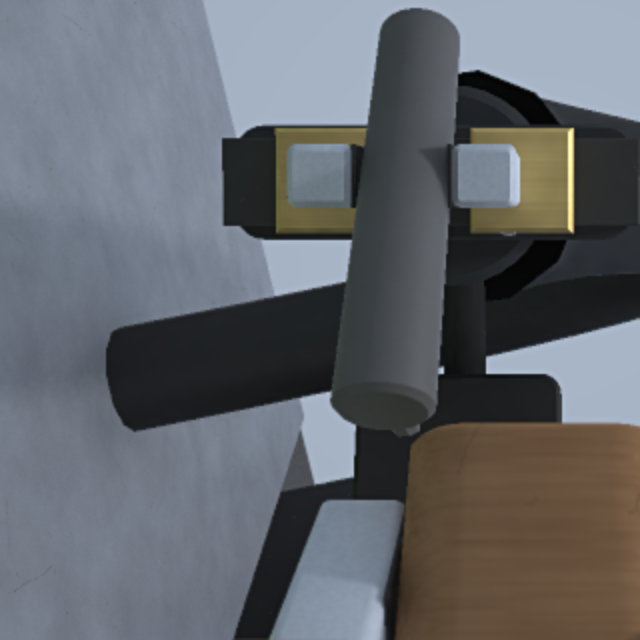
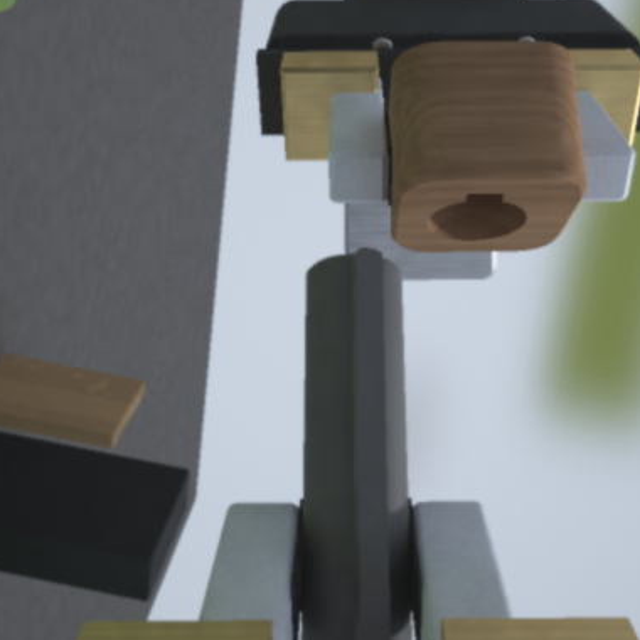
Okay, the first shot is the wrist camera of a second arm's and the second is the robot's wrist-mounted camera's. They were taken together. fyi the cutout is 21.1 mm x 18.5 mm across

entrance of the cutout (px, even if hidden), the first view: [532, 468]
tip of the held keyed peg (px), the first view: [382, 411]
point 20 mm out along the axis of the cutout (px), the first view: [532, 339]
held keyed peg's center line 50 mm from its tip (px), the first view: [408, 159]
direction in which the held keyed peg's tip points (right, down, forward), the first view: [0.00, 0.82, -0.57]
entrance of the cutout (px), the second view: [476, 221]
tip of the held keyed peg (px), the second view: [353, 268]
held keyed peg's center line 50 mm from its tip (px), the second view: [356, 582]
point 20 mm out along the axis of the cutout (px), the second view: [483, 323]
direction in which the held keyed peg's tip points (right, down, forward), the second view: [-0.01, -0.94, 0.33]
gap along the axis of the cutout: 0.0134 m
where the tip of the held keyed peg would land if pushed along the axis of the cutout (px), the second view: [353, 197]
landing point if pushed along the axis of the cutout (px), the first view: [374, 496]

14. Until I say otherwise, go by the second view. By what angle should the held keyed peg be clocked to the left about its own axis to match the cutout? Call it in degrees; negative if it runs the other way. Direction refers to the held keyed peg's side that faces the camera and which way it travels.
+13

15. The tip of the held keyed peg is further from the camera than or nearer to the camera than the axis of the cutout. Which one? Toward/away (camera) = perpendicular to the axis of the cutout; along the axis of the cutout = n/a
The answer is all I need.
nearer

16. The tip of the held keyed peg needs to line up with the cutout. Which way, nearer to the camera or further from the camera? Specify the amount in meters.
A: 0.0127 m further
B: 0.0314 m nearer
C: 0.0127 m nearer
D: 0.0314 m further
A

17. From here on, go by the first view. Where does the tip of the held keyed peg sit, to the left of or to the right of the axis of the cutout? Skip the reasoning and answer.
left

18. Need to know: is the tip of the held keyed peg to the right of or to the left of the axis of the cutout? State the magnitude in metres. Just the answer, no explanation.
left, 0.0219 m

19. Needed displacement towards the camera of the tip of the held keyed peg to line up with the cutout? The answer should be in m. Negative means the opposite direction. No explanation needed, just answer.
+0.0129

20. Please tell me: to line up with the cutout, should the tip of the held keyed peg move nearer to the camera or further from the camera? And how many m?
nearer, 0.0129 m
